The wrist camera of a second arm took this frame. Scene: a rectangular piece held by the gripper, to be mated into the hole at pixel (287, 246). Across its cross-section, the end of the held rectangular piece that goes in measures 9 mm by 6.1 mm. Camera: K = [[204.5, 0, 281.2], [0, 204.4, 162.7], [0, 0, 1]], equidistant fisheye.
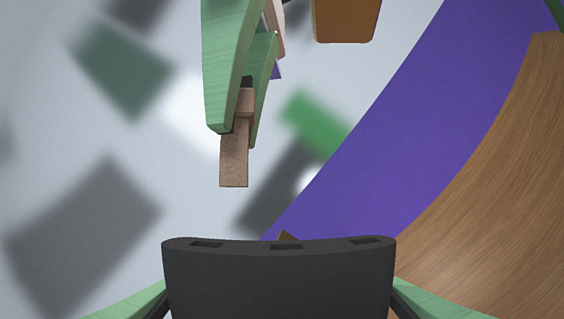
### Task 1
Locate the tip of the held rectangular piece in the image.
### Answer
(234,187)
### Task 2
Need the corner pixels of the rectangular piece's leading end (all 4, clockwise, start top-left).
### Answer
(218,186), (247,186), (248,187), (222,187)
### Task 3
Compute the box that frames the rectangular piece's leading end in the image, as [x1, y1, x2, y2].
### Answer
[218, 186, 248, 187]
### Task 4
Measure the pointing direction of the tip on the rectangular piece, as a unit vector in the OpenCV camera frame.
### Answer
[0.01, 0.99, -0.15]
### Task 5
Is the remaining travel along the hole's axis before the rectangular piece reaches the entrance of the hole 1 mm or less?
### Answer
No
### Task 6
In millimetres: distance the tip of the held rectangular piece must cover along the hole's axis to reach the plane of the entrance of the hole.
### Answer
18.8 mm
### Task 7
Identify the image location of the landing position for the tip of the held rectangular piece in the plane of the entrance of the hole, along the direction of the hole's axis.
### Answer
(234,243)
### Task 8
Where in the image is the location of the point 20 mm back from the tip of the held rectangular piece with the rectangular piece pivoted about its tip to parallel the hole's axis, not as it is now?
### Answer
(235,127)
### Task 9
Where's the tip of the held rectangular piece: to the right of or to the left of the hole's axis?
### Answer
Left
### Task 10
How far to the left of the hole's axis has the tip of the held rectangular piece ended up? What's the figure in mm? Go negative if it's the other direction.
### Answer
+16.6
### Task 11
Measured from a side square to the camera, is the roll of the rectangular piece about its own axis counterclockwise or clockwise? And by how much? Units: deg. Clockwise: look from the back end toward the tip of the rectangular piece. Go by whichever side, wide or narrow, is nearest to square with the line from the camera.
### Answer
8° clockwise
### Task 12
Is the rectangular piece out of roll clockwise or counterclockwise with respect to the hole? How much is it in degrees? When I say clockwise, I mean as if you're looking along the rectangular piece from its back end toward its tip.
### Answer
5° counterclockwise
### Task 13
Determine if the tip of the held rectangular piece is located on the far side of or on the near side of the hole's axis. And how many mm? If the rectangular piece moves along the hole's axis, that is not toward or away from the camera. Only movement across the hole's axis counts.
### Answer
4.0 mm to the far side
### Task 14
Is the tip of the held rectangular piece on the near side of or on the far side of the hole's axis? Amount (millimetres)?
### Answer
4.0 mm to the far side
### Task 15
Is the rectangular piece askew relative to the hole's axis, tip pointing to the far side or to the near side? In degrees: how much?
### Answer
0°
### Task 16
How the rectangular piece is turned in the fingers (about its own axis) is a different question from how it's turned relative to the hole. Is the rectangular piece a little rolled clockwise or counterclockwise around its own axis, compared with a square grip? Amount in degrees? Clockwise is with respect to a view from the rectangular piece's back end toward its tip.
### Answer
15° counterclockwise
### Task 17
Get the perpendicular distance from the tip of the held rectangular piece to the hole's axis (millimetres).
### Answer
17.1
